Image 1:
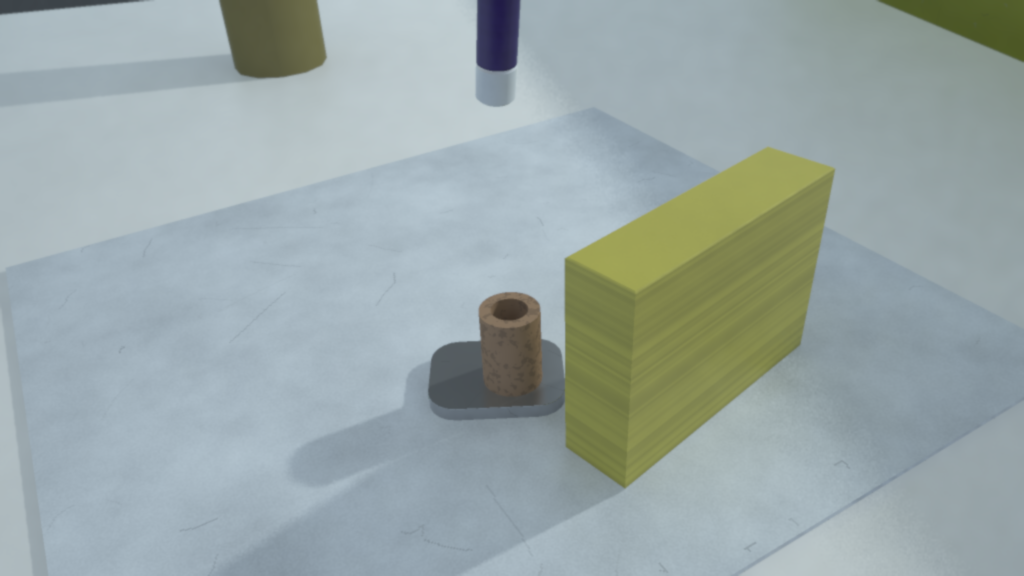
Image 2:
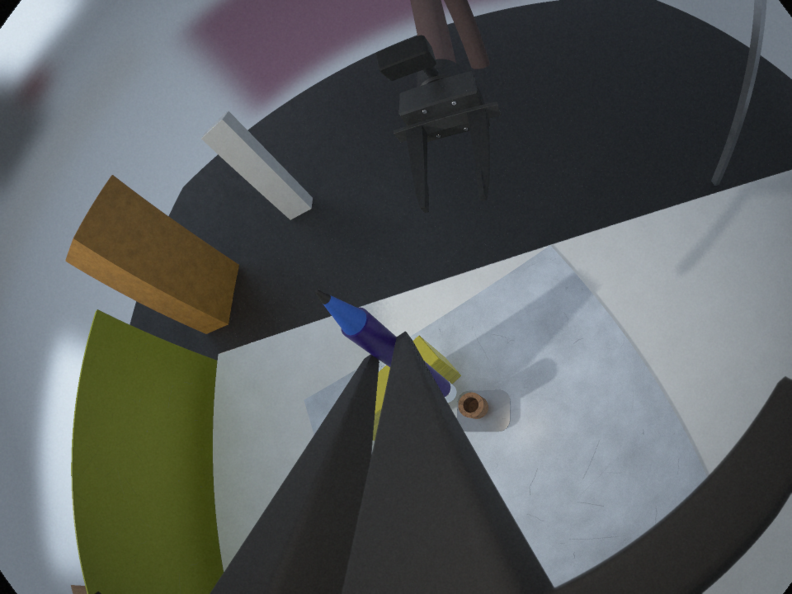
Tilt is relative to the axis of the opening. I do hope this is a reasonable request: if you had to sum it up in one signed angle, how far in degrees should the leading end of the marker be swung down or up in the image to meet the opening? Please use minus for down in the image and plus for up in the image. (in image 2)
+8°
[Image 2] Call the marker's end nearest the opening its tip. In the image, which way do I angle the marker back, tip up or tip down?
Tip up
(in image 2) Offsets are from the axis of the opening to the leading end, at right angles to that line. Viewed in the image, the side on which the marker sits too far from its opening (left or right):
Right
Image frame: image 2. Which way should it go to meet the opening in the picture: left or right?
Left
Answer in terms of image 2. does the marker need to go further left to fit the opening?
yes
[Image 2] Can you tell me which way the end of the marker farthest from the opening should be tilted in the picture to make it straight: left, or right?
Right
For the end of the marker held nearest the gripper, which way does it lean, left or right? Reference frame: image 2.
left
